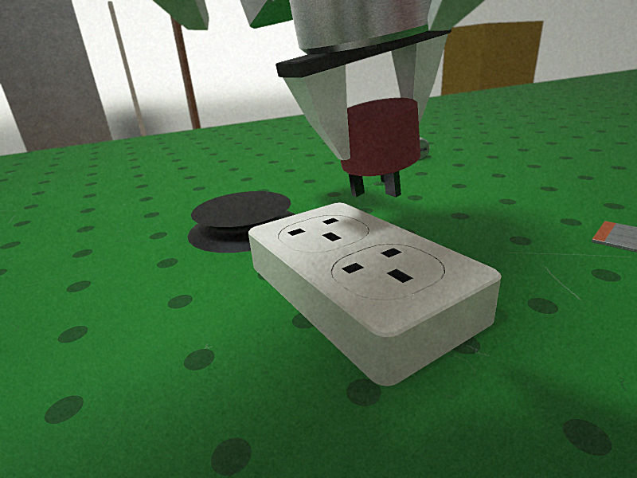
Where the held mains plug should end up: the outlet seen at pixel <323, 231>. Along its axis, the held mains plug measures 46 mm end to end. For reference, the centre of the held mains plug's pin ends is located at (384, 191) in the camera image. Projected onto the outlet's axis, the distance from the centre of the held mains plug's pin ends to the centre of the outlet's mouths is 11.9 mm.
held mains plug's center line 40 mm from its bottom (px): (376, 120)
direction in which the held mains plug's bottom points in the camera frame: [0.19, 0.85, 0.50]
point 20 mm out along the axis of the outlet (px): (321, 195)
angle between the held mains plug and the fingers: 0°
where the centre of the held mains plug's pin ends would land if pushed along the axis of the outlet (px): (384, 211)
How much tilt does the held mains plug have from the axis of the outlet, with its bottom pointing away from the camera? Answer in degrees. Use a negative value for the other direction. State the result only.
6
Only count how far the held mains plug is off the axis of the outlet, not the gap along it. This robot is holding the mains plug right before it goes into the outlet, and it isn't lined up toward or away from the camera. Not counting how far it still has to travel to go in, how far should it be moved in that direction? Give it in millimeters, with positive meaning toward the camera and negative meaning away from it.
+26.1 mm
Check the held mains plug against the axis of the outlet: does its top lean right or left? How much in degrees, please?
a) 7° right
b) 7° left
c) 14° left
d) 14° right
b
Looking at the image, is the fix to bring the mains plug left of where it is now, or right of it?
The fix is to bring it left.
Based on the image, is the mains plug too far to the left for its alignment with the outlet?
No
